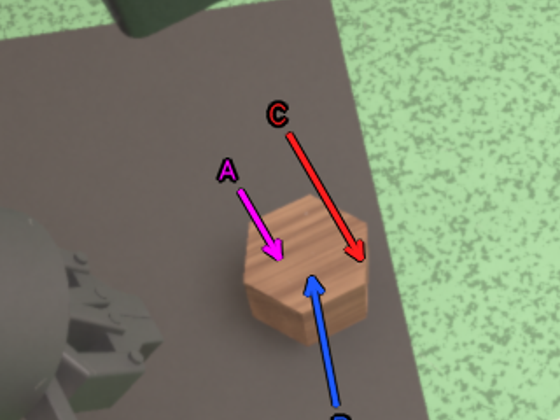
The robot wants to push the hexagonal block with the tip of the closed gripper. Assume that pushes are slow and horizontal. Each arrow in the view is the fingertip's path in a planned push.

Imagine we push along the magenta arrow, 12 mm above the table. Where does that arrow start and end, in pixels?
From (240, 191) to (278, 257)

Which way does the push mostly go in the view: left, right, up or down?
down

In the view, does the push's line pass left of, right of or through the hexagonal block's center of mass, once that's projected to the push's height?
Left of it

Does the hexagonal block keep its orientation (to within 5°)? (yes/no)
no
